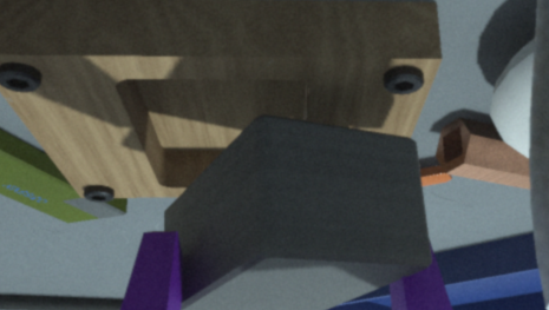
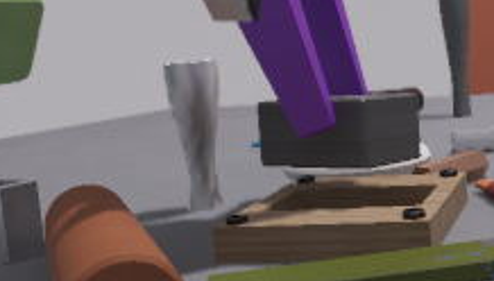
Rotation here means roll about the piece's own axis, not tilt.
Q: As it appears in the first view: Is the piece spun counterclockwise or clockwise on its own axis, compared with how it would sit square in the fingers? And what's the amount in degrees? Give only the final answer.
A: 25 deg clockwise

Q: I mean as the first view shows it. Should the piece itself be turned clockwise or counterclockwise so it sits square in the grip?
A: counterclockwise
